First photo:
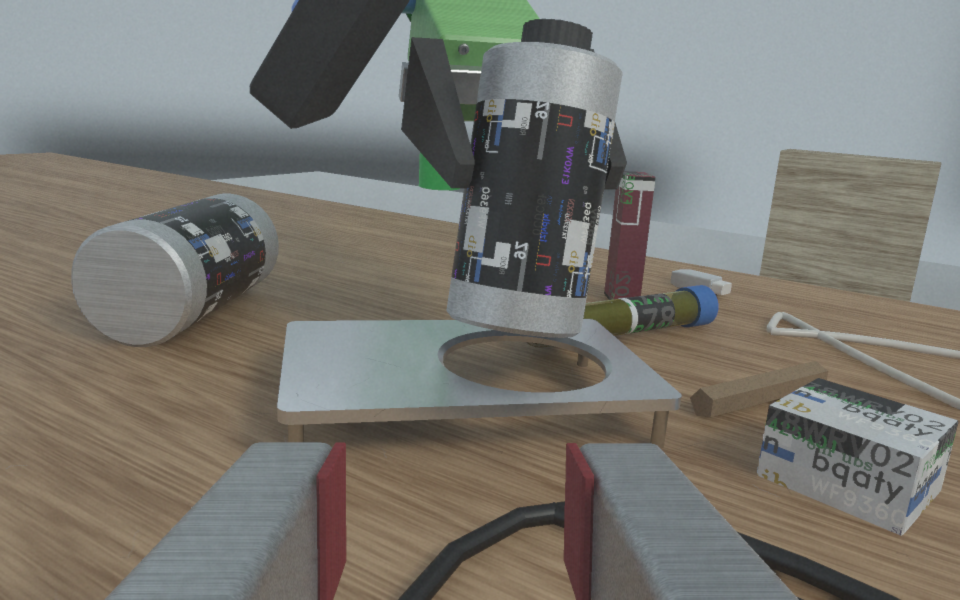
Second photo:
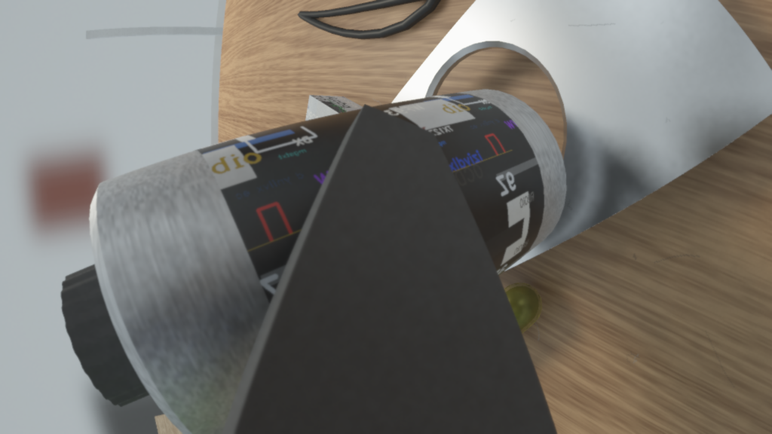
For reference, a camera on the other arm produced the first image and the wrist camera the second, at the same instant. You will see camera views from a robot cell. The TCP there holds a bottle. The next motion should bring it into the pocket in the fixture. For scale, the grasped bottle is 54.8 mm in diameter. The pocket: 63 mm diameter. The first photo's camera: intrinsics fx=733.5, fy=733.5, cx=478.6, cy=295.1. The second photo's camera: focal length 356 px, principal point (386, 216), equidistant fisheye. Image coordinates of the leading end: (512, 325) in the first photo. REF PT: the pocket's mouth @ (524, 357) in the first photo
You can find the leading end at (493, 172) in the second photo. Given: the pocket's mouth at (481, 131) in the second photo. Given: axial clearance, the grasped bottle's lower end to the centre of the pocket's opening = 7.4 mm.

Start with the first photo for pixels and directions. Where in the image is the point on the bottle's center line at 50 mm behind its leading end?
(531, 201)
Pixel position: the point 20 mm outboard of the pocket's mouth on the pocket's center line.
(528, 307)
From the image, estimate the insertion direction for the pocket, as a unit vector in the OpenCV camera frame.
[-0.06, 0.96, 0.27]
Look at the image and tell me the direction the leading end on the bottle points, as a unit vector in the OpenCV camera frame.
[-0.15, 0.99, 0.08]
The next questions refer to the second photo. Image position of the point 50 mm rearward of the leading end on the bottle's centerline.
(370, 224)
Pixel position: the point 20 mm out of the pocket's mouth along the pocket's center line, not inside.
(444, 128)
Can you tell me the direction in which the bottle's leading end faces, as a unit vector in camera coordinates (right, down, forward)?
[0.78, -0.33, 0.53]
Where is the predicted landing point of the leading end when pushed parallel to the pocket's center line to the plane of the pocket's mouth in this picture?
(505, 171)
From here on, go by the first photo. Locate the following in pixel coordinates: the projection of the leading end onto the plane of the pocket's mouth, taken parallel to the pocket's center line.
(511, 342)
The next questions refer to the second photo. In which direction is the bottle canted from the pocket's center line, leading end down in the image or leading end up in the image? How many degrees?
up, 12°
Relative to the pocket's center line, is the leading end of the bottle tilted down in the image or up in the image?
up
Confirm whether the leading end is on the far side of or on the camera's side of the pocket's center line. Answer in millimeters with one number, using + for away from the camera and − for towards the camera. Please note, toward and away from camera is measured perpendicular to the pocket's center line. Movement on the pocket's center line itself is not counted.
-10.3
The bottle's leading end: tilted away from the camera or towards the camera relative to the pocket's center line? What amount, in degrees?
towards, 1°
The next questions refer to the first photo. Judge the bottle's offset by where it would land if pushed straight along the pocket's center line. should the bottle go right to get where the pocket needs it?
yes
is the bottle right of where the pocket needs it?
no
